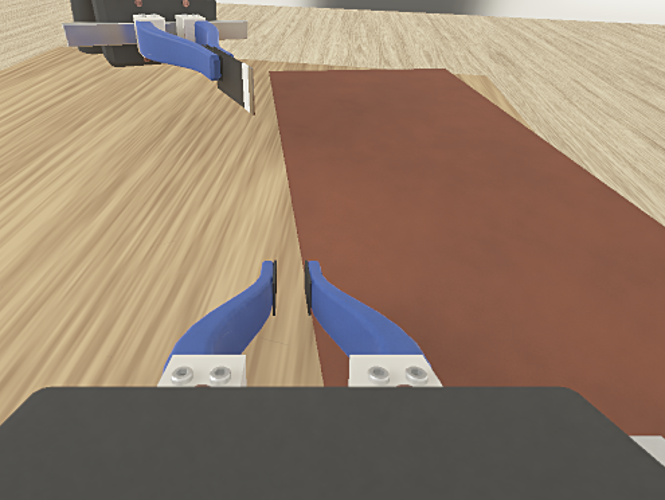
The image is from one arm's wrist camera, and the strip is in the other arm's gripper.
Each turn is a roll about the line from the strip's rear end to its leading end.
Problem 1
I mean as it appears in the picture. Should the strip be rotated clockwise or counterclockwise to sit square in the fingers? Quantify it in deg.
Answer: clockwise, 5°
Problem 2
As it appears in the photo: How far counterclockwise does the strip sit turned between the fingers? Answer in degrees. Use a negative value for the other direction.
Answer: +5
